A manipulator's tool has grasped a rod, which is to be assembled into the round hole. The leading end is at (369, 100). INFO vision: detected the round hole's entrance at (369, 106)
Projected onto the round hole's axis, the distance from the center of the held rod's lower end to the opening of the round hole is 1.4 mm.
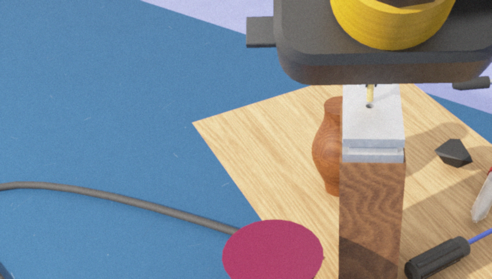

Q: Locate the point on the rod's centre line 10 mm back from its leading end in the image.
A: (370, 86)
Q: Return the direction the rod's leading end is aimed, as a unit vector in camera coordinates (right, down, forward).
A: [0.07, 0.80, 0.59]
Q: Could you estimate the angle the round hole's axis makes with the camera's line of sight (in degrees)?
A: 56
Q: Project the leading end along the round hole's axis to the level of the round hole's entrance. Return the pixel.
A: (369, 102)
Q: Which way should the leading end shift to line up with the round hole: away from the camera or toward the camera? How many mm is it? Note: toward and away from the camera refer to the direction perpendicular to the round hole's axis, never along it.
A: 4.4 mm toward
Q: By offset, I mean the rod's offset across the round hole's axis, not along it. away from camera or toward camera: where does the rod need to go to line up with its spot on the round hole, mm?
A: toward camera, 4.4 mm
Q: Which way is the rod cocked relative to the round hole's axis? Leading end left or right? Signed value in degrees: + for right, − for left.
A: 0
